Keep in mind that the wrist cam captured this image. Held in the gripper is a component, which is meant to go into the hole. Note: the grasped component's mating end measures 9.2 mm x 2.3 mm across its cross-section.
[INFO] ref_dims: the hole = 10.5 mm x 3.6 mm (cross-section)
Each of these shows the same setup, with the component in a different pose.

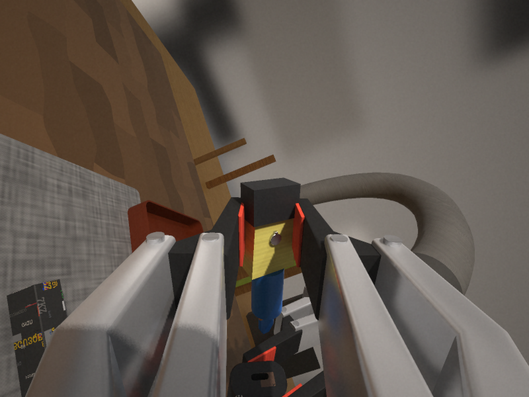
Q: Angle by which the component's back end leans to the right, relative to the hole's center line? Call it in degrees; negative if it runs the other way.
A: -7

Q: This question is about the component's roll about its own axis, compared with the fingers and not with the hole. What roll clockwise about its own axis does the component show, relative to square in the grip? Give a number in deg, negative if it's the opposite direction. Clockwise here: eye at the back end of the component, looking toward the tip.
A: -29

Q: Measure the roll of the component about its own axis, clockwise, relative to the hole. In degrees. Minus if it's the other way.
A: -19

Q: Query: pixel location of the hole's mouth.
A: [259, 376]

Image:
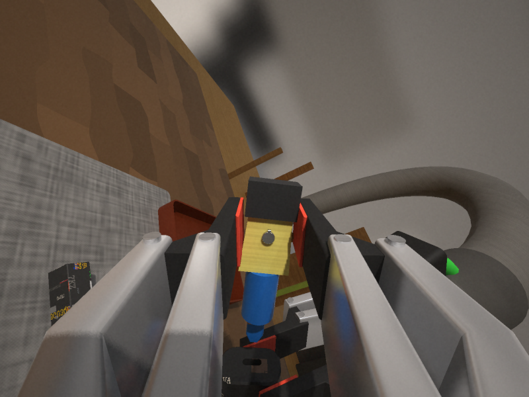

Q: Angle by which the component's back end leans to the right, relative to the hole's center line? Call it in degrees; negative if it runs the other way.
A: 3

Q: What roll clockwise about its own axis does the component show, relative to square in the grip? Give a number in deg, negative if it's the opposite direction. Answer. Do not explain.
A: 0

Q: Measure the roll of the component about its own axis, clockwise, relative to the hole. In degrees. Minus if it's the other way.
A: 0

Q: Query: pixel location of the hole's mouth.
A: [252, 362]

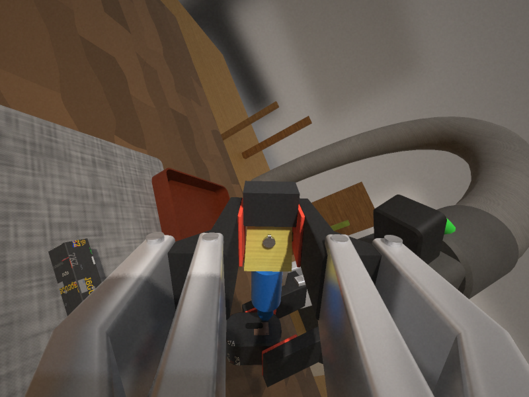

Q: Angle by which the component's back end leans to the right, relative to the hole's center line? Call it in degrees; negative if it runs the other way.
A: 0

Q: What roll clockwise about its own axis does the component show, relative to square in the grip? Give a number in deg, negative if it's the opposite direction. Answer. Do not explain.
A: 0

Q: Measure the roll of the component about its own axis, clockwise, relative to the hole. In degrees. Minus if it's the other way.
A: 2

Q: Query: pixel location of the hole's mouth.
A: [254, 325]

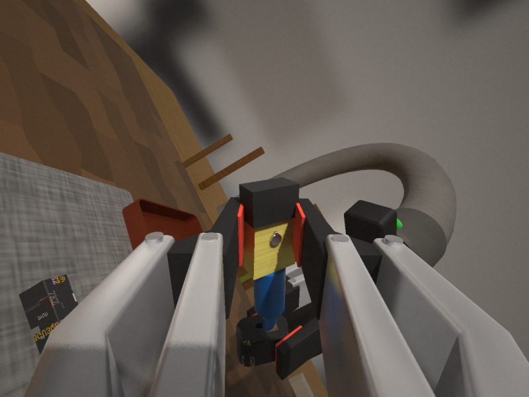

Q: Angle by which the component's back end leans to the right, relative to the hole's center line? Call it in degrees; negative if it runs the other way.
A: -2

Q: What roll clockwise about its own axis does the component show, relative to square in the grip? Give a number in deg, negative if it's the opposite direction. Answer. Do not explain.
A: -29

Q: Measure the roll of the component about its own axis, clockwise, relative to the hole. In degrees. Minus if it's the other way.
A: -15

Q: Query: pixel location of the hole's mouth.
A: [263, 324]

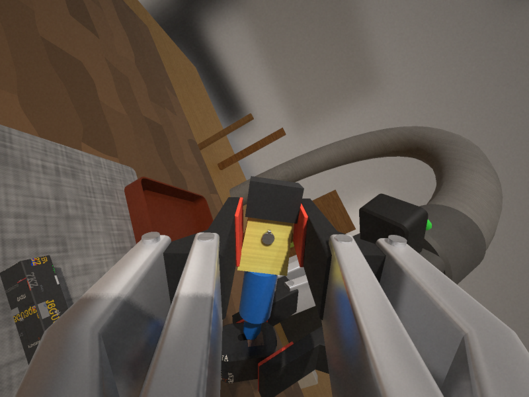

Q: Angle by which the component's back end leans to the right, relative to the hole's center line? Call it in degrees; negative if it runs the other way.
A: 7

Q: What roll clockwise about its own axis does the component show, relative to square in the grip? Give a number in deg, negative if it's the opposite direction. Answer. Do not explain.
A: -1

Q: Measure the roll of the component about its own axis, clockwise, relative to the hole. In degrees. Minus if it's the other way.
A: 8

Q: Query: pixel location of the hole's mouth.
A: [247, 336]
